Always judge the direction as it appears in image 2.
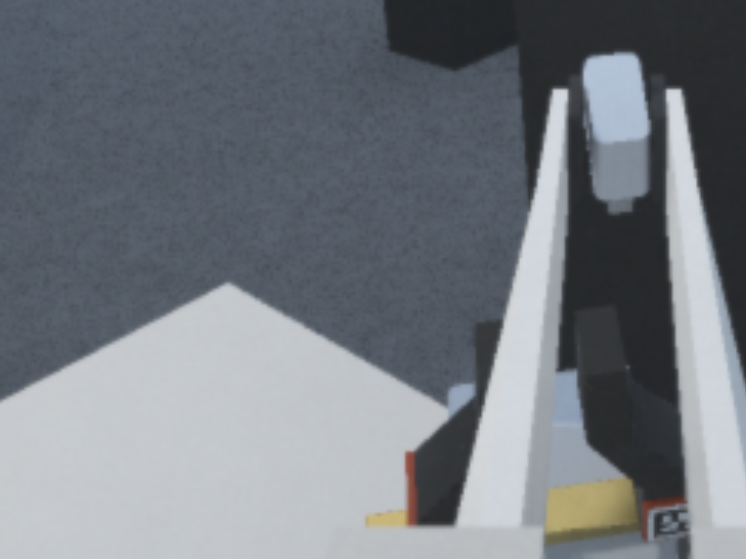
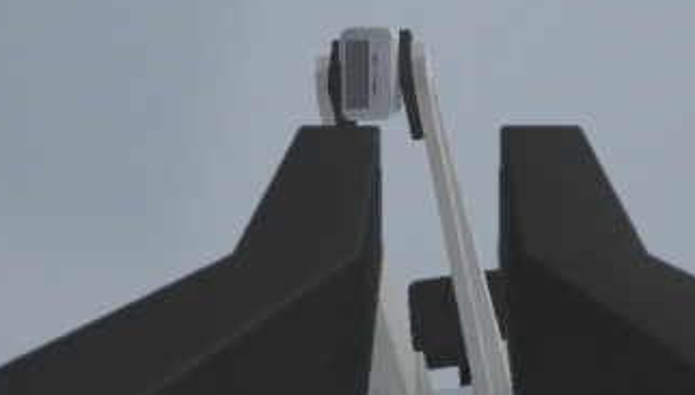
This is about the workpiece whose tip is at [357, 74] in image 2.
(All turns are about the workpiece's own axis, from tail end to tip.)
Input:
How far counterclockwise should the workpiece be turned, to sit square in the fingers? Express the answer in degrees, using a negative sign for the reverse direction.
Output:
7
